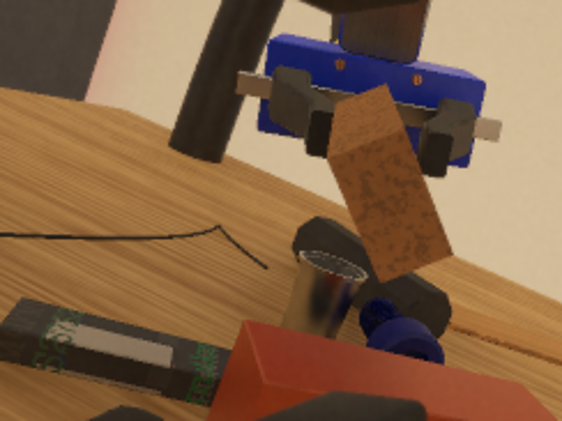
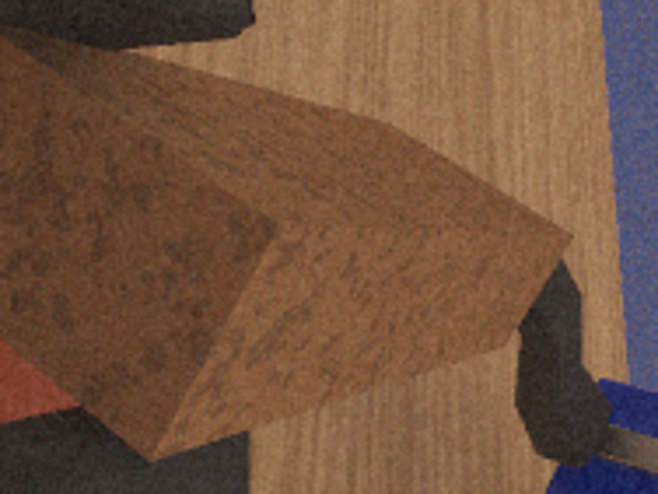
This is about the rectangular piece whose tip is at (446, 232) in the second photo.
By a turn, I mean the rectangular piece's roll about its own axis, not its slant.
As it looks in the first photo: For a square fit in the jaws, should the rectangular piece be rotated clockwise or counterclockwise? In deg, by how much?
Clockwise, 32 degrees
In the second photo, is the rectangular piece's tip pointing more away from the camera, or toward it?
Away
